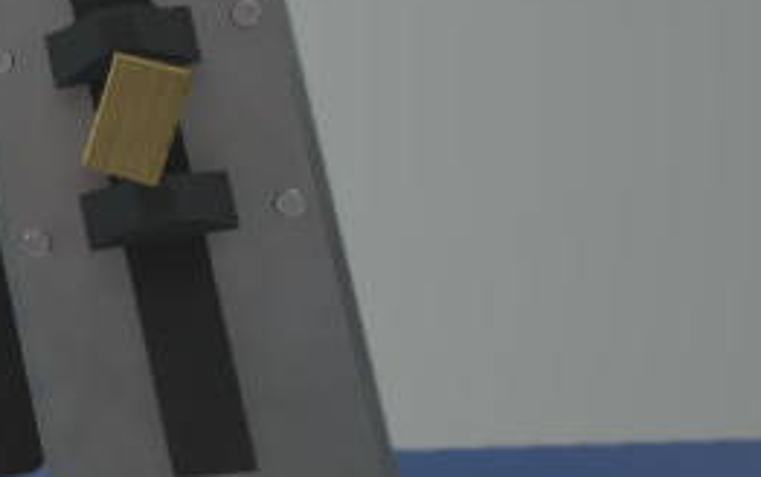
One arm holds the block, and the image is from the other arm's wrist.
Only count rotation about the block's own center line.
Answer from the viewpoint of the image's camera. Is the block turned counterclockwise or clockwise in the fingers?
Clockwise

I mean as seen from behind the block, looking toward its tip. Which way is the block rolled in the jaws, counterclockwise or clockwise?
Counterclockwise

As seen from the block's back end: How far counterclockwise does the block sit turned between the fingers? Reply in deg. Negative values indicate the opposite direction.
+27.4
